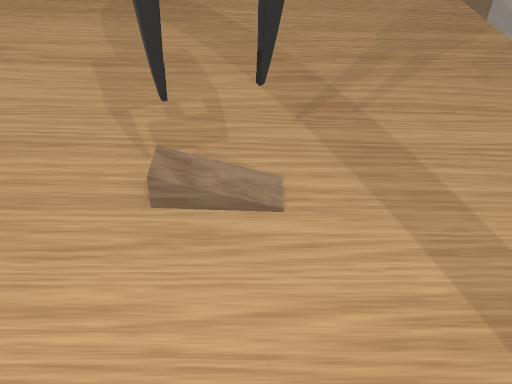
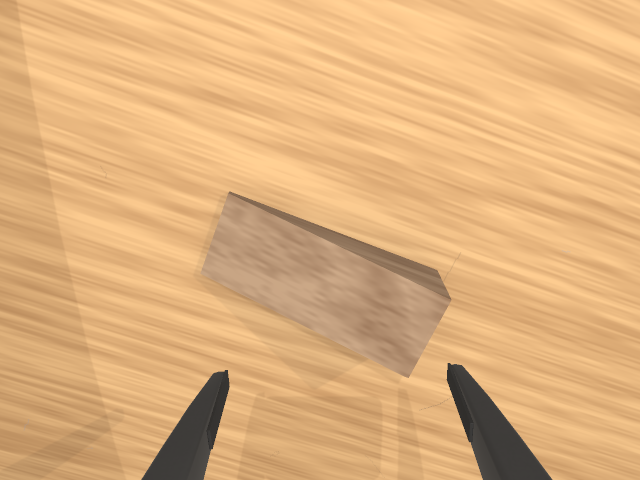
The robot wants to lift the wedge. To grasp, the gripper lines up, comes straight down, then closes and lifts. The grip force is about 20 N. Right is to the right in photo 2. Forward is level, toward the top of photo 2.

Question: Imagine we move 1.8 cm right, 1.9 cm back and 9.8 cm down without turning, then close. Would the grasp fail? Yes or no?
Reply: Yes

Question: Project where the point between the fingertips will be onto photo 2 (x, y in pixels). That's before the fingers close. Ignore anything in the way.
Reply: (370, 284)

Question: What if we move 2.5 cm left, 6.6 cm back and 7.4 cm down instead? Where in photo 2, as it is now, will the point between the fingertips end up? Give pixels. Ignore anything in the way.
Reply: (277, 397)

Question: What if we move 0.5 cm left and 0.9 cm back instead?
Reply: (320, 399)

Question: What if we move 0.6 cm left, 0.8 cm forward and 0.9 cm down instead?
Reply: (315, 334)
